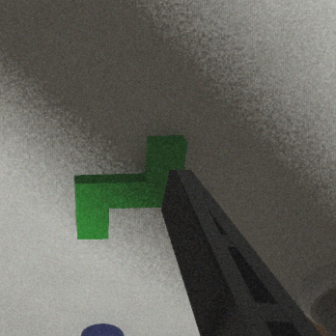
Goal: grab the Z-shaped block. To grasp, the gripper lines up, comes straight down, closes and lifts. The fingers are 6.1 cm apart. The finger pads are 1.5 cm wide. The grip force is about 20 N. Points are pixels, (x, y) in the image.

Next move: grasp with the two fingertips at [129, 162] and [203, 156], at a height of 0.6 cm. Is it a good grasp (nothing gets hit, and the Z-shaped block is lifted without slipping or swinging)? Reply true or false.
true
